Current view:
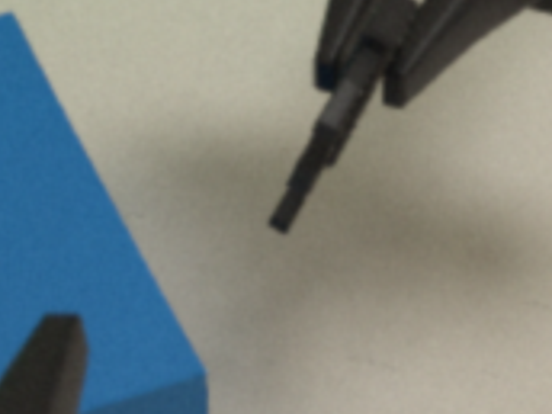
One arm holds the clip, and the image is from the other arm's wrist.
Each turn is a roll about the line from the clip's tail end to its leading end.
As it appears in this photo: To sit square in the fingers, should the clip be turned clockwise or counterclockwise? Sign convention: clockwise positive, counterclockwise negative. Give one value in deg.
-20
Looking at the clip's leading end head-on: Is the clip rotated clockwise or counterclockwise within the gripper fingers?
clockwise
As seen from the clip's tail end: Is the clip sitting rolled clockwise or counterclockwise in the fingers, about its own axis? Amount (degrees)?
20° counterclockwise
